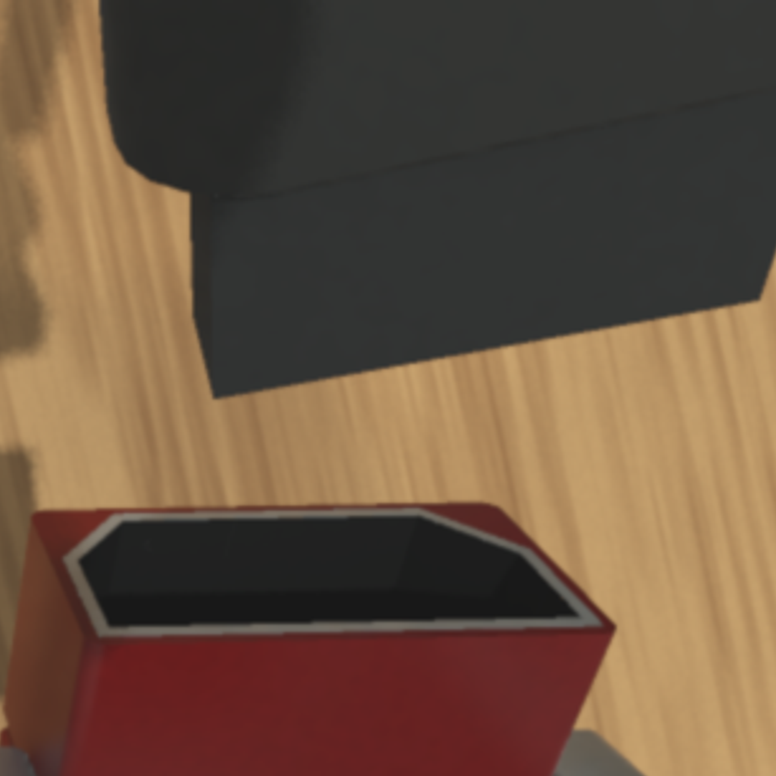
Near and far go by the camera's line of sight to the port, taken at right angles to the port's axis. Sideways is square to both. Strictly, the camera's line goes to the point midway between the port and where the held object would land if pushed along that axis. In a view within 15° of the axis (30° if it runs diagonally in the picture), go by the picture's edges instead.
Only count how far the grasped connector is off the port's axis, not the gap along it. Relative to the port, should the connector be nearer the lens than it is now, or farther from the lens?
Nearer
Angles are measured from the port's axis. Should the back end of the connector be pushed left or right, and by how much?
Right, 7.2°
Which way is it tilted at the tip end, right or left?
right
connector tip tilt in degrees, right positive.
7.2
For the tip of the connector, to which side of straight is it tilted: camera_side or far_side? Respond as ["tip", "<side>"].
["tip", "far_side"]
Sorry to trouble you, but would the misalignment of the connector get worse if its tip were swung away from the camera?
Yes
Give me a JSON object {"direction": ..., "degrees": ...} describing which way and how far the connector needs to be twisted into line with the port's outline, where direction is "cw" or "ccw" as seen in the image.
{"direction": "ccw", "degrees": 6.5}
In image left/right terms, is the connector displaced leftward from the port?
No
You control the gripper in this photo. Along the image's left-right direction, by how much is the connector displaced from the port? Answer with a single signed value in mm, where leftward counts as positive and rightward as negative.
-2.5 mm
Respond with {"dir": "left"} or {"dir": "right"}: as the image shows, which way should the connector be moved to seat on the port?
{"dir": "left"}
